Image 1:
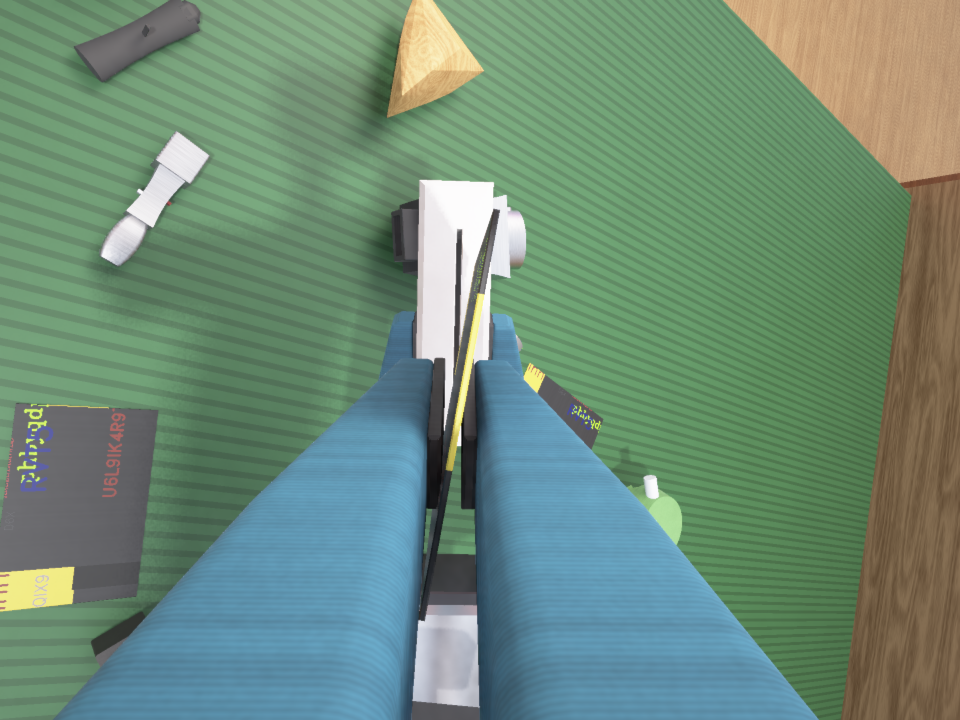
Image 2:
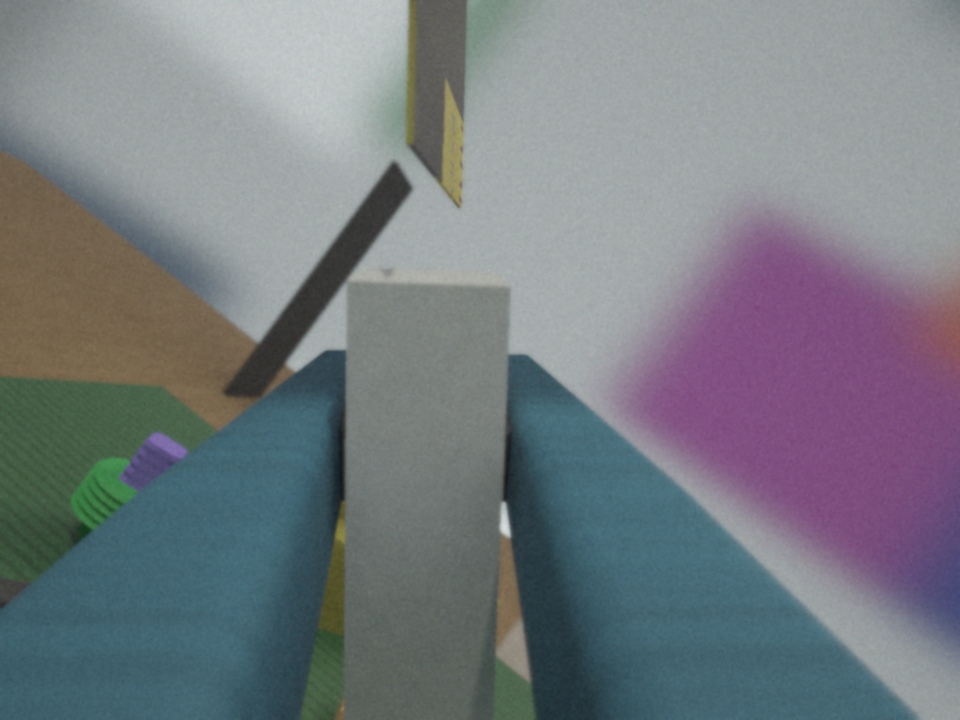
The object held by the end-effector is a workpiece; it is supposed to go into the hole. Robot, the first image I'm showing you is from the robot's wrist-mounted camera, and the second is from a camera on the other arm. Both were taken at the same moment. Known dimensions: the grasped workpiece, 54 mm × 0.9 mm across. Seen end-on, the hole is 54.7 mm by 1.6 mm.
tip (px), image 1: (457, 368)
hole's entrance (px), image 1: (457, 327)
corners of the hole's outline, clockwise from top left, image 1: (456, 231), (462, 231), (457, 421), (451, 421)
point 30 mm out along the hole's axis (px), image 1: (457, 333)
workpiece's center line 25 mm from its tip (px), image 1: (457, 376)
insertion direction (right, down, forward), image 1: [-0.04, -0.10, 0.99]
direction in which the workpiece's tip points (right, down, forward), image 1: [-0.04, -0.06, 1.00]
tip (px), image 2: (440, 185)
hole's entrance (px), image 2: (436, 270)
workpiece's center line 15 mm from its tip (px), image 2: (443, 87)
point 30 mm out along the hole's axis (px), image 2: (440, 92)
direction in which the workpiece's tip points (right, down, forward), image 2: [-0.03, 0.99, 0.10]
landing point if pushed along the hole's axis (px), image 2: (438, 270)
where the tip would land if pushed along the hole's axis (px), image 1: (457, 362)
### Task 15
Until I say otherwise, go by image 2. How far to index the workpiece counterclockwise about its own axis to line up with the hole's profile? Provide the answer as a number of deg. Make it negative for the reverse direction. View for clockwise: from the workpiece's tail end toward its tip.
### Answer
9
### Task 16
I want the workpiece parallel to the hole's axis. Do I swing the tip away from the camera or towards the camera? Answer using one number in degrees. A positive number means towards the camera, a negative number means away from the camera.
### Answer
-2
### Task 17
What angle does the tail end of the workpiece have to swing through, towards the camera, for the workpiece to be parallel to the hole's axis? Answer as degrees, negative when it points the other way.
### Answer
2
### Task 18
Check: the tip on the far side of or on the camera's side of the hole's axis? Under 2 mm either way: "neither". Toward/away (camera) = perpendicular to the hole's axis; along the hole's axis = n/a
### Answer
camera's side
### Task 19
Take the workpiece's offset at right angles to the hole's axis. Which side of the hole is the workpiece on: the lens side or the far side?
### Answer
the lens side
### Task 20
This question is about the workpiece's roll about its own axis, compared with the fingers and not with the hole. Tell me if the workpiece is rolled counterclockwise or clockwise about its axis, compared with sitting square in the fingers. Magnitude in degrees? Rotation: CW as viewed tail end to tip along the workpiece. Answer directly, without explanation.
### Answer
clockwise, 9 degrees
